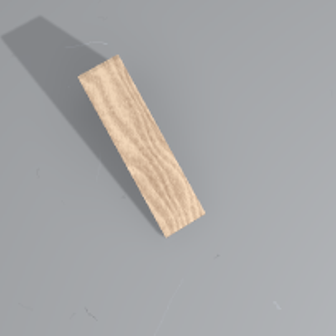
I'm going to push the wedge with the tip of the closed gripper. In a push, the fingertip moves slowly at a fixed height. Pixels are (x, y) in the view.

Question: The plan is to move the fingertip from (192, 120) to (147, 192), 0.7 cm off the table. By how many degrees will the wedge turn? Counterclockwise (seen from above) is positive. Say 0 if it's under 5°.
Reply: -37
